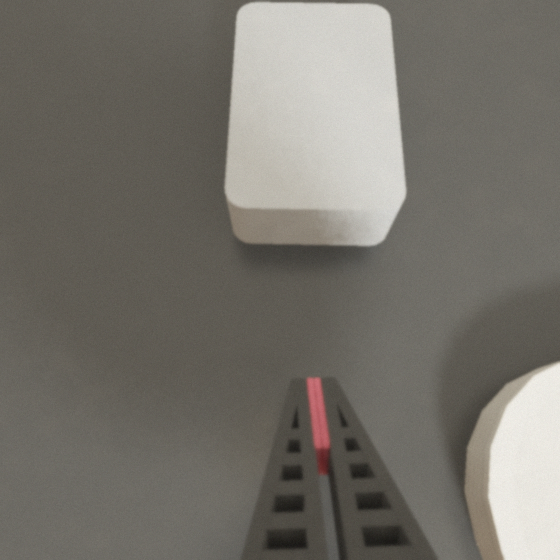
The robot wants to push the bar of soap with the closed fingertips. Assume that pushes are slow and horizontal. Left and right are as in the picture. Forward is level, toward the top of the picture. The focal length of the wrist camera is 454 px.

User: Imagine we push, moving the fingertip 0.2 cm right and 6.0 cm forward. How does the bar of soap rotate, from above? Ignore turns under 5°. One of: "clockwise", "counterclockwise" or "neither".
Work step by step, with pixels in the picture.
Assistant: The push goes from [313, 391] to [313, 205].
In the picture, it goes mostly up.
The center of mass is at [311, 121]. Projected to the push's height, it's at [312, 116].
The push's line passes through the center of mass.
Pushing up, through the center of mass, slides it with almost no turn.
Answer: neither

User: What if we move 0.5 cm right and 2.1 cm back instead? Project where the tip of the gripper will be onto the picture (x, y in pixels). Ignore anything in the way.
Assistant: [332, 473]

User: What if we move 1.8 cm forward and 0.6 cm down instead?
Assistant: [310, 332]
